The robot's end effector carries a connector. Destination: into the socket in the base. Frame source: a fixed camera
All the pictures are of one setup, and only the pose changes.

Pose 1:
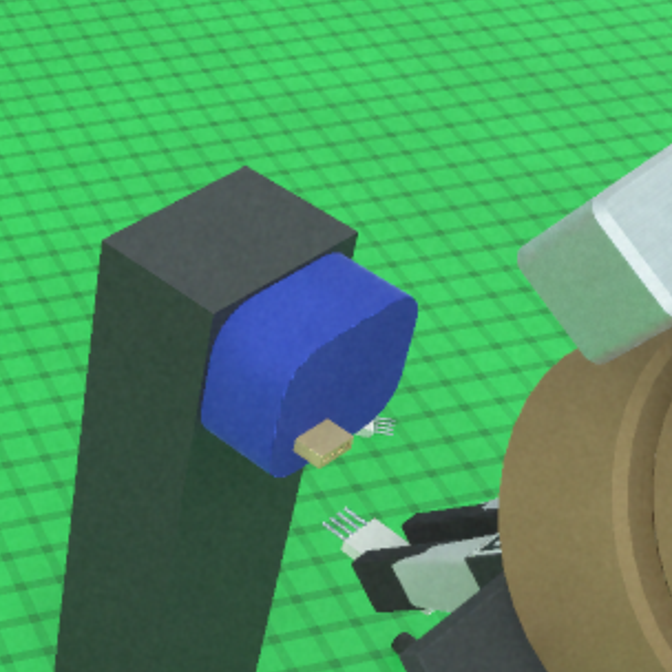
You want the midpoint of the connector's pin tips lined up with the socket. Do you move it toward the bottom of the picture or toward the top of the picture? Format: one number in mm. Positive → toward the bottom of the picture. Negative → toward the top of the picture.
-13
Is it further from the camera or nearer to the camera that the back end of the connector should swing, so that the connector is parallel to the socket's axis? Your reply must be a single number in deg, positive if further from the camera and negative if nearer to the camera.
-2
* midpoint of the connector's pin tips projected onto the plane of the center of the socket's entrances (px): (307, 496)

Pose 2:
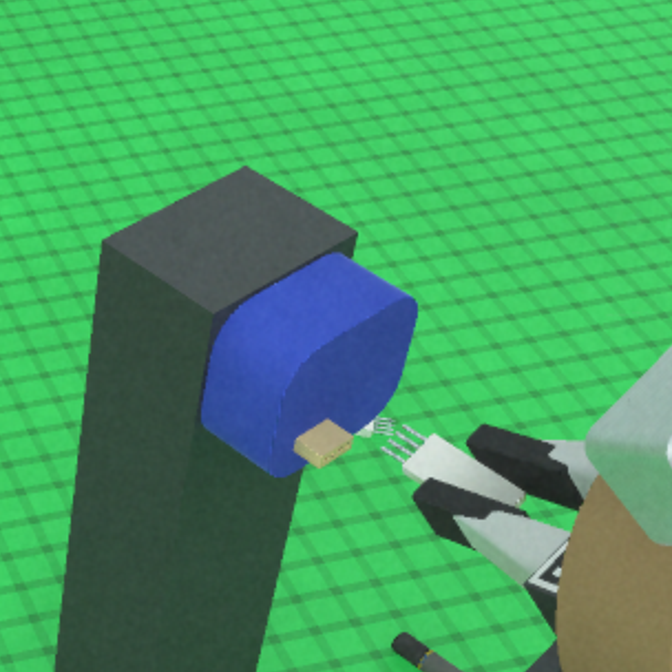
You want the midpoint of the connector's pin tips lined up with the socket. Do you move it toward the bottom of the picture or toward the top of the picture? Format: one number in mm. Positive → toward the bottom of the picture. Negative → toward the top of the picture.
11
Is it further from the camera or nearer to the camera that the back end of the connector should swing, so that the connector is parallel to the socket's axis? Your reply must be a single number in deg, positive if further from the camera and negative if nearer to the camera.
-1
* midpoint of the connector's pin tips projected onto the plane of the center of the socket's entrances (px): (357, 413)

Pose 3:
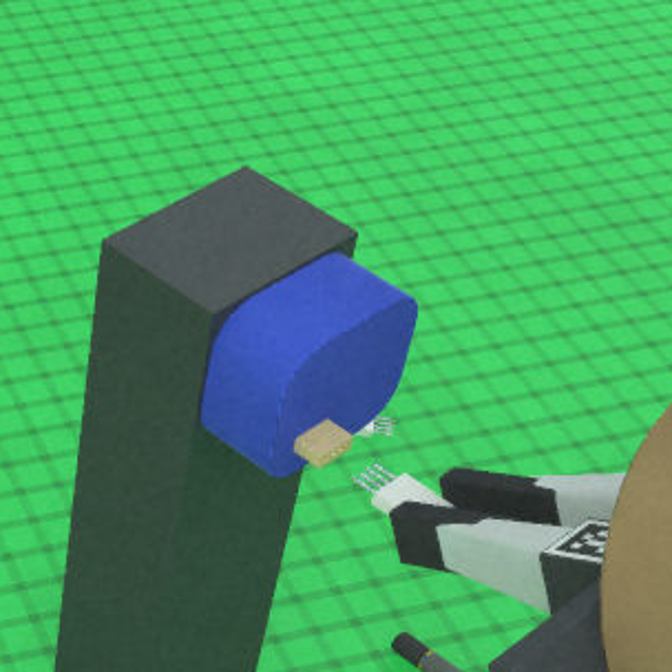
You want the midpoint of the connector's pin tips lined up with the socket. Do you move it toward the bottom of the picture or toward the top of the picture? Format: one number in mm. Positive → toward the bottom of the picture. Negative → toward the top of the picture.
0
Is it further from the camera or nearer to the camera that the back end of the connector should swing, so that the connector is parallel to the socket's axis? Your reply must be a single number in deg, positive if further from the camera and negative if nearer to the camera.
0
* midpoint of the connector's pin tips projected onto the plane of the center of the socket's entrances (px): (336, 452)

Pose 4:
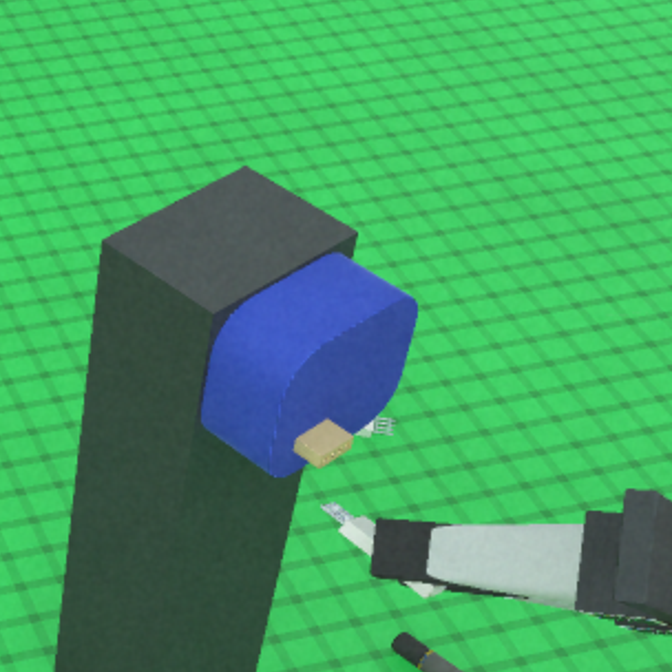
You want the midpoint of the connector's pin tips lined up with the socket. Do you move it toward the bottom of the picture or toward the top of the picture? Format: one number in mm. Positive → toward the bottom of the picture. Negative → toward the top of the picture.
-12
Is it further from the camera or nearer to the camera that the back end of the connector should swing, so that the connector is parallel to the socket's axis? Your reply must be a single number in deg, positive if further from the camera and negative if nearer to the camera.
-8
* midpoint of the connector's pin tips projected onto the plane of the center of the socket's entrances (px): (311, 493)
